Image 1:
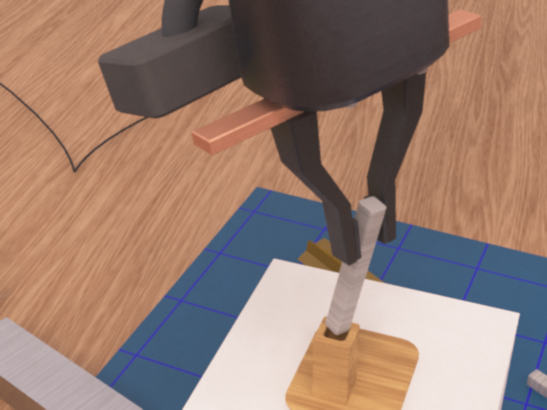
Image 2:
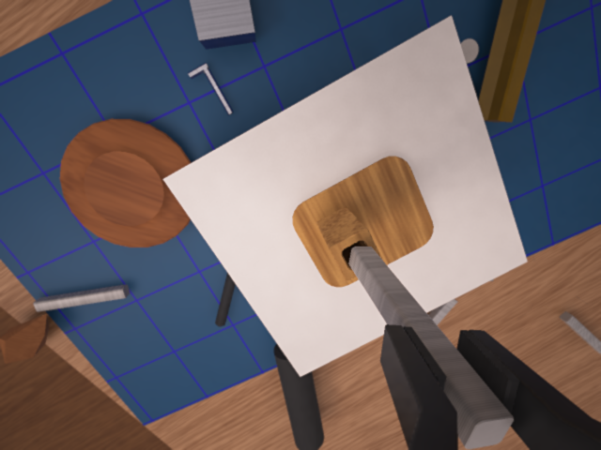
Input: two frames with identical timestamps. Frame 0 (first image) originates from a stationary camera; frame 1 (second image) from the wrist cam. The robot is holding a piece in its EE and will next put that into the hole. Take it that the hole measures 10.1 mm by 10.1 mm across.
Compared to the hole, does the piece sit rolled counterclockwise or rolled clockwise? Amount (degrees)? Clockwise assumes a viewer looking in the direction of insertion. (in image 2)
Clockwise, 32.7 deg
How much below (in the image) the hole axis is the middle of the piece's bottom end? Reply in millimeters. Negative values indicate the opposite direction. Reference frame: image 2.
-0.6
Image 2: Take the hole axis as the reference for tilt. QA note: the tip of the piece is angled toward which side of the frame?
Left
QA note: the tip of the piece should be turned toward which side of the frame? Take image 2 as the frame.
Right
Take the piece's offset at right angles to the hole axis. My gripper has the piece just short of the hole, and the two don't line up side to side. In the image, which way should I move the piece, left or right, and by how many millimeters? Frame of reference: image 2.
Left, 0.9 mm
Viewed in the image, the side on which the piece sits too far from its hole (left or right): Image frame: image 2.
Right
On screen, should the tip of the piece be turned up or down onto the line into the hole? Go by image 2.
down
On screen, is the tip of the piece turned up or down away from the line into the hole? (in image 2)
up
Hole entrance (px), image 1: [336, 331]
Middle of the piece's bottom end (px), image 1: [337, 326]
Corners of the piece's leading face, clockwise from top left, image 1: [323, 323], [338, 317], [351, 329], [336, 335]
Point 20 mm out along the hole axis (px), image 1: [338, 297]
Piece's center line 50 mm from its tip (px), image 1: [362, 240]
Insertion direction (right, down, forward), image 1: [0.00, 0.83, 0.56]
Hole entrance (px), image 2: [357, 255]
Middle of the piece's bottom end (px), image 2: [360, 256]
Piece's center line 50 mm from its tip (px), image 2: [433, 356]
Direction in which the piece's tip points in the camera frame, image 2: [-0.20, -0.42, 0.88]
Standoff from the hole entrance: 2.1 mm
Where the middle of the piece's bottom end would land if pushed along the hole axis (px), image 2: [359, 254]
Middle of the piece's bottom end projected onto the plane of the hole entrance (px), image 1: [337, 329]
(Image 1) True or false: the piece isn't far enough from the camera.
False
